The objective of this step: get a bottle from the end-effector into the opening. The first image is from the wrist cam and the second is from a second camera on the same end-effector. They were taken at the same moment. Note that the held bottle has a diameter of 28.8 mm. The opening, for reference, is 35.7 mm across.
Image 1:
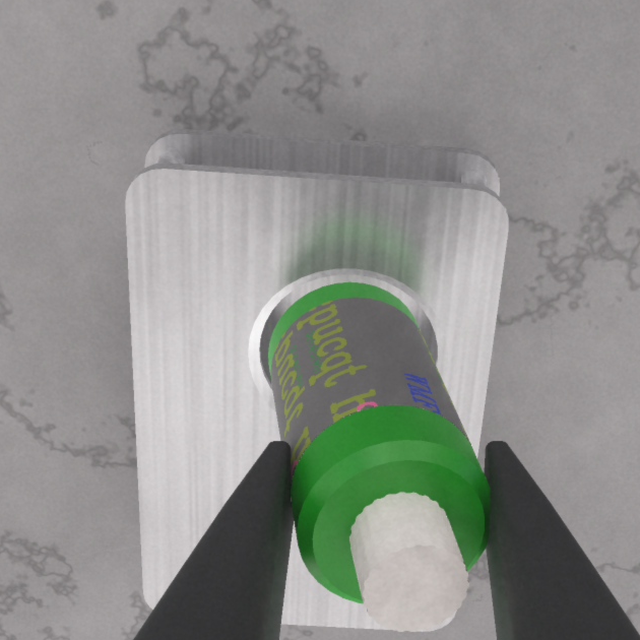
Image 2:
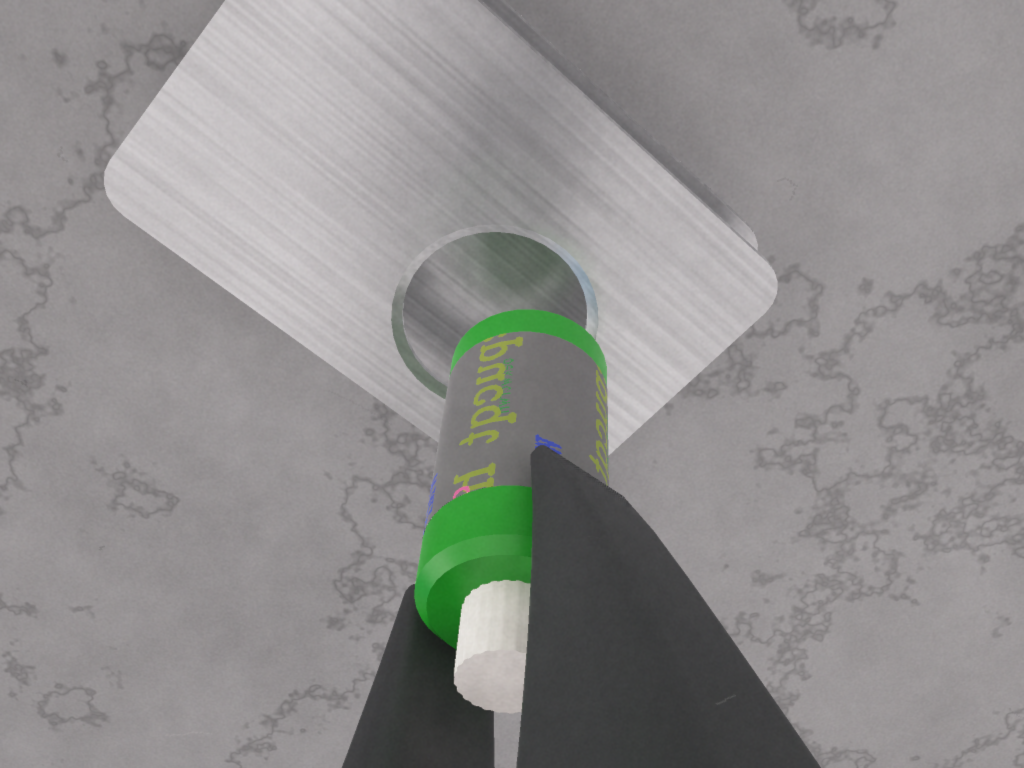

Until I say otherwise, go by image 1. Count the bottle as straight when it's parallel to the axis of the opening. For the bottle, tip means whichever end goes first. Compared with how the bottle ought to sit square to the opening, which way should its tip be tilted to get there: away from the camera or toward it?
Toward it
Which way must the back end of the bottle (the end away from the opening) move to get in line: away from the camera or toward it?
Away from the camera
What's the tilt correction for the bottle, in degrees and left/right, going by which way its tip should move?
10° right
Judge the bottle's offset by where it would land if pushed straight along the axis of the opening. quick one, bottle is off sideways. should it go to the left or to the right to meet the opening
to the right
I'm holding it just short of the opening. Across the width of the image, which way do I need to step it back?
To the right.
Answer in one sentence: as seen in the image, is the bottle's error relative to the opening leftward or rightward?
Its error is leftward.
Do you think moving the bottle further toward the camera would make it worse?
Yes
